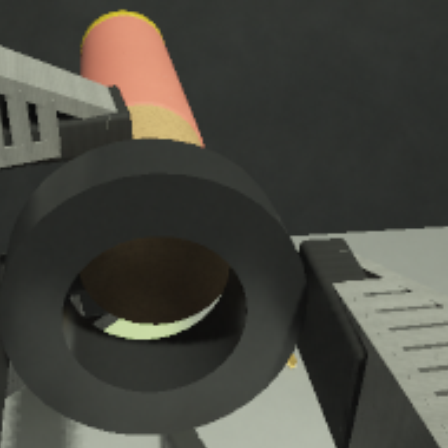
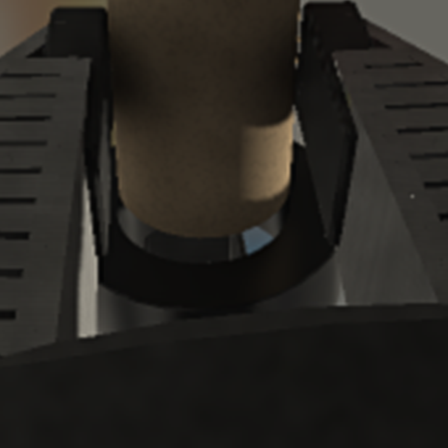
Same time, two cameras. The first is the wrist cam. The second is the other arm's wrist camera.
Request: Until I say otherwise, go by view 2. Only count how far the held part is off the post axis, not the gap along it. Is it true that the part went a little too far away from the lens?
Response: No
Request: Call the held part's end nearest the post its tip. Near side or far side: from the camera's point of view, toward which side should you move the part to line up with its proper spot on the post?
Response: Far side
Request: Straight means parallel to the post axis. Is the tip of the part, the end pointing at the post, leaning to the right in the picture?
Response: No
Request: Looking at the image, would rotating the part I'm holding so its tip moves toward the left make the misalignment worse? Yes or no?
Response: Yes
